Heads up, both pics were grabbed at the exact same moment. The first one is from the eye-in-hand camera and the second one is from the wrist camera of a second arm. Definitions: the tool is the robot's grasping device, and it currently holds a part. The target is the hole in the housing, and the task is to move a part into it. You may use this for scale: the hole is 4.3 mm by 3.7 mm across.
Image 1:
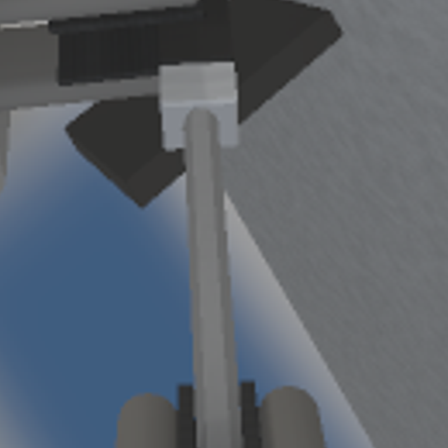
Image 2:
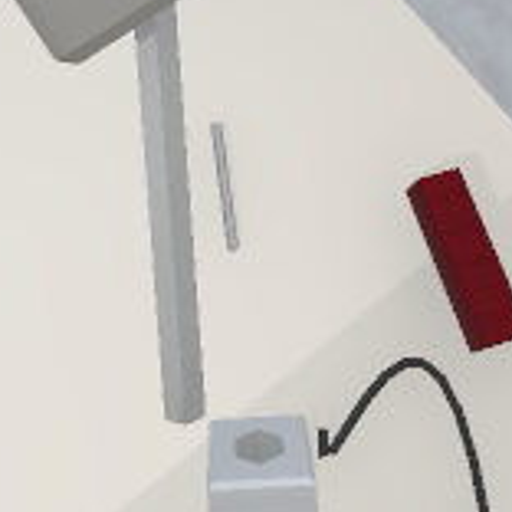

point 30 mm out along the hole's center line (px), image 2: (231, 57)

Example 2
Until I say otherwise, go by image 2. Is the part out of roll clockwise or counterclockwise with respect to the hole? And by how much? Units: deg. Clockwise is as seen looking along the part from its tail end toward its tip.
counterclockwise, 3.0°

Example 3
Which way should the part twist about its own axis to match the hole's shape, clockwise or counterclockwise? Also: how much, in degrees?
clockwise, 3.0°
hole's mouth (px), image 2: (258, 446)
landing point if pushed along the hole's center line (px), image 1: (199, 93)
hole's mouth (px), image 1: (200, 126)
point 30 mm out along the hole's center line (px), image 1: (219, 442)
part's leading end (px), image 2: (185, 413)
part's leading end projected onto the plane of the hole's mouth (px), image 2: (188, 450)
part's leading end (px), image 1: (200, 117)

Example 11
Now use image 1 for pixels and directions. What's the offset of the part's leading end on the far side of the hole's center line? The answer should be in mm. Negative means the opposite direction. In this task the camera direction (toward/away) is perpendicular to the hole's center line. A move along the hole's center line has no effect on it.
-5.4

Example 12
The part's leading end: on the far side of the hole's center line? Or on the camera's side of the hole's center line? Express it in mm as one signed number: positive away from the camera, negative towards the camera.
-5.4
